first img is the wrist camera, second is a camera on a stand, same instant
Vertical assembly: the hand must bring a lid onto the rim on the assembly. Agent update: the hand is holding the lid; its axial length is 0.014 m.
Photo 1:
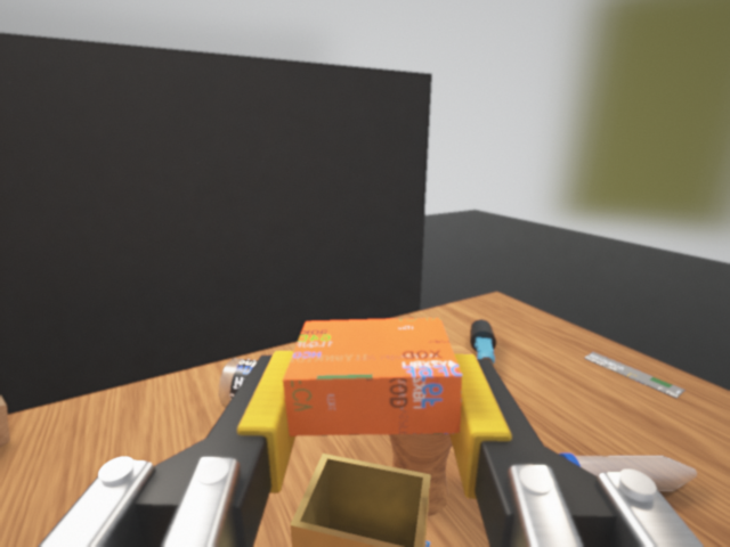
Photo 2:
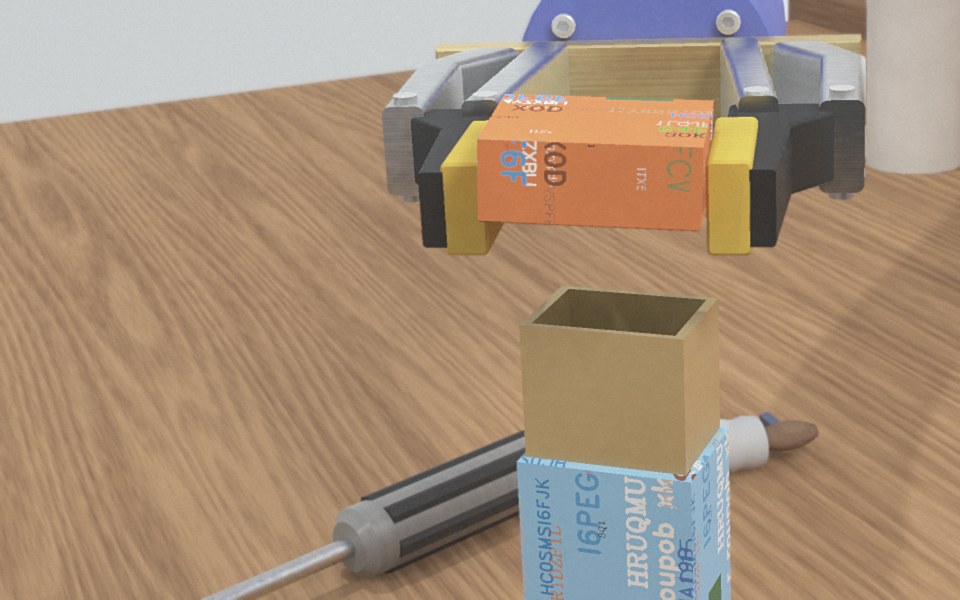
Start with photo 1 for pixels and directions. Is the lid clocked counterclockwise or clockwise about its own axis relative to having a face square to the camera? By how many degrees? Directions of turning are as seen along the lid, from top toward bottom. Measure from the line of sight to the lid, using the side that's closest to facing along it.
1.9° clockwise
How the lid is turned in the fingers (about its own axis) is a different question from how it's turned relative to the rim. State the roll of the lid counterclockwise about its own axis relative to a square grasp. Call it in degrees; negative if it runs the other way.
0.0
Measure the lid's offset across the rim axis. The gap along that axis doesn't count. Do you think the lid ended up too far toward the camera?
No
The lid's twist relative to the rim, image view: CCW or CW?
CCW
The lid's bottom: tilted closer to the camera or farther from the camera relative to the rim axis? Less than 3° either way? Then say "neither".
neither
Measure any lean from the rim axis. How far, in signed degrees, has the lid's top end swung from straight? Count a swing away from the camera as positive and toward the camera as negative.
+1.9°
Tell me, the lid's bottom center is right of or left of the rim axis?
Right
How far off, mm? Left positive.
-2 mm
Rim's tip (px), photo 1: (365, 498)
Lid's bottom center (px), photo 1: (374, 395)
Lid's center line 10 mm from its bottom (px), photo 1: (372, 359)
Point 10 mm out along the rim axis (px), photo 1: (365, 465)
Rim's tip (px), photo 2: (619, 311)
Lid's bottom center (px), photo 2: (598, 200)
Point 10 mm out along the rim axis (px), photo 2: (618, 256)
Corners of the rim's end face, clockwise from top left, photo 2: (519, 324), (562, 285), (718, 298), (683, 339)
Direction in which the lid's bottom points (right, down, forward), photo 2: [0.01, 0.93, 0.36]
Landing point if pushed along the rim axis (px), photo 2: (602, 328)
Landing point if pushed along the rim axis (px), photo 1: (373, 468)
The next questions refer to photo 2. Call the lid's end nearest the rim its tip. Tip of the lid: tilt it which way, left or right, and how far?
2.5° to the right
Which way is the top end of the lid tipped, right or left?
It's tipped right.
